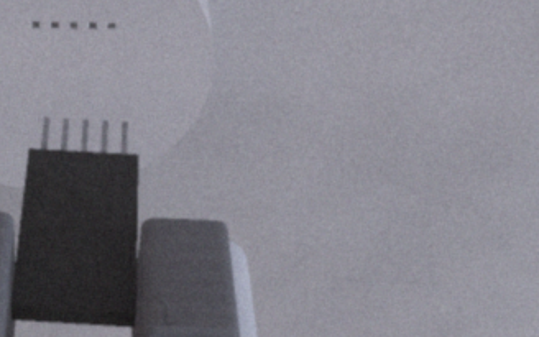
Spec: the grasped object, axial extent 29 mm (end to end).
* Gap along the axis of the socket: 0.0116 m
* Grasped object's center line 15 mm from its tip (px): [79, 213]
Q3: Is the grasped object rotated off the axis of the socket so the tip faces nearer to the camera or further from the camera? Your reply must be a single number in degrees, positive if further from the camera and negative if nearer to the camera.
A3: -6.2
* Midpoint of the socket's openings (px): [73, 25]
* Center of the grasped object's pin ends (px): [85, 121]
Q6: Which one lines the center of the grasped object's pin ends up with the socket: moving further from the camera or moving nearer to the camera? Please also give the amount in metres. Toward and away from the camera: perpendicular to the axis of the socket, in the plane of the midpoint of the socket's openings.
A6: 0.0067 m nearer
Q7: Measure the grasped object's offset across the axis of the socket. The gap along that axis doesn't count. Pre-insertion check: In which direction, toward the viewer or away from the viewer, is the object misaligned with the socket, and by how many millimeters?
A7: Away from the viewer, 6.7 mm
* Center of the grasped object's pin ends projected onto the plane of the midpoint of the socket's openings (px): [87, 66]
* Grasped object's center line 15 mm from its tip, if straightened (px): [82, 205]
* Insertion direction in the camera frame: [0.03, -0.67, 0.74]
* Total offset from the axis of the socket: 0.0071 m
